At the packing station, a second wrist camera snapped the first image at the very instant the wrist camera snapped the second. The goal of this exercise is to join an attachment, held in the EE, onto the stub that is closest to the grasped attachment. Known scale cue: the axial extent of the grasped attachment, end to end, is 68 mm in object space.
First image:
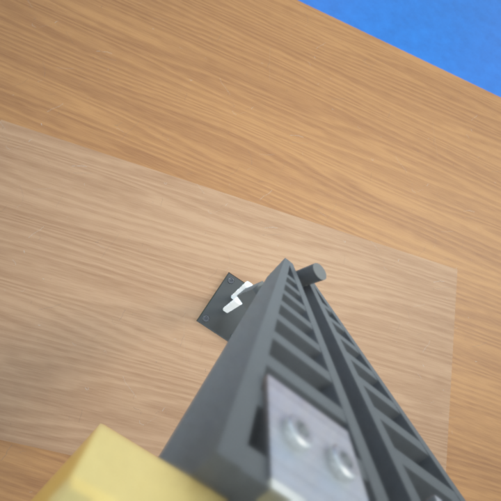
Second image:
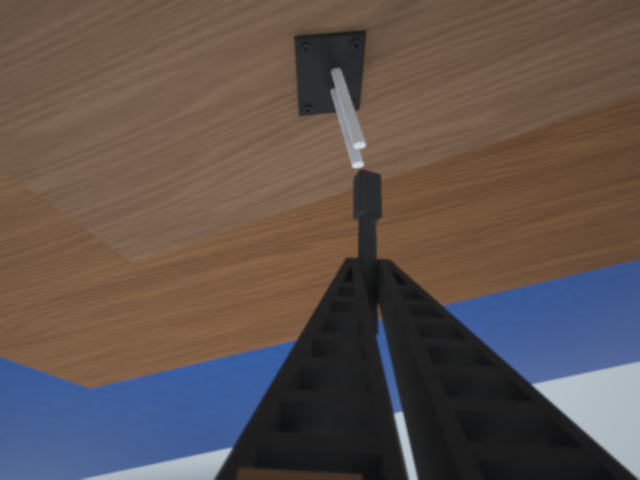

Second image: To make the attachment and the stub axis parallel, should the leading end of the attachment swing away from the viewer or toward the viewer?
away
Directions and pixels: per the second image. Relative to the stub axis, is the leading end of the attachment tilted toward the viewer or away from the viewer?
toward
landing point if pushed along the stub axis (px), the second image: (357, 144)
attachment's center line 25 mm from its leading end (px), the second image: (367, 227)
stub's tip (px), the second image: (359, 145)
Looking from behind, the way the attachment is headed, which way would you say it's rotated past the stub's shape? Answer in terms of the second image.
Clockwise.
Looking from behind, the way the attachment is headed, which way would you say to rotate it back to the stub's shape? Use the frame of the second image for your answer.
Counterclockwise.
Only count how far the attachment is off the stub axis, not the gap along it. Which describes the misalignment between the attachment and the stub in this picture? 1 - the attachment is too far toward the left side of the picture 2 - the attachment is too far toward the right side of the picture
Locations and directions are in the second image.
1
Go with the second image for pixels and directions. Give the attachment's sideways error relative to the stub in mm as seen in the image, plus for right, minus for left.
-1.0 mm
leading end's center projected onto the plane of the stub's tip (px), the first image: (240, 302)
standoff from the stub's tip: 20.7 mm
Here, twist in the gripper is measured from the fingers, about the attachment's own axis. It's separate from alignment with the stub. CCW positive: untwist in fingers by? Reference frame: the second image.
+18°
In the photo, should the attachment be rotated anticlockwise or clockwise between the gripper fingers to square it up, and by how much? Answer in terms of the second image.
It should be rotated 18° anticlockwise between the fingers.
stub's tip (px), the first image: (238, 300)
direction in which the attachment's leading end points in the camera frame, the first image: [-0.44, 0.28, 0.85]
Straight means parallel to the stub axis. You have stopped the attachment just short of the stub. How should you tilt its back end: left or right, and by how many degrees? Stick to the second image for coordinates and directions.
Right, 14°
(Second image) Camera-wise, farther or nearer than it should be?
Nearer
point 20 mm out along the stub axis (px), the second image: (369, 175)
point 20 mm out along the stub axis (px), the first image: (244, 296)
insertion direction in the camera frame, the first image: [-0.20, 0.26, 0.94]
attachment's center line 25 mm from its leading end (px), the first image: (267, 290)
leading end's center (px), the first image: (246, 298)
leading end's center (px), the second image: (367, 176)
